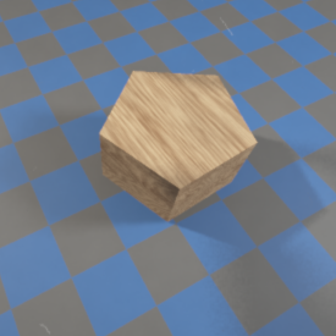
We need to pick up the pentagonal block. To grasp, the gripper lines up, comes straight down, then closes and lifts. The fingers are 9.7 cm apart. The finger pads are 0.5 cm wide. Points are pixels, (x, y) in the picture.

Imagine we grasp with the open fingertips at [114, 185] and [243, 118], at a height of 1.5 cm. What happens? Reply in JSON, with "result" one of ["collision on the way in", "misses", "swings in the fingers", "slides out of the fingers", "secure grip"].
{"result": "secure grip"}
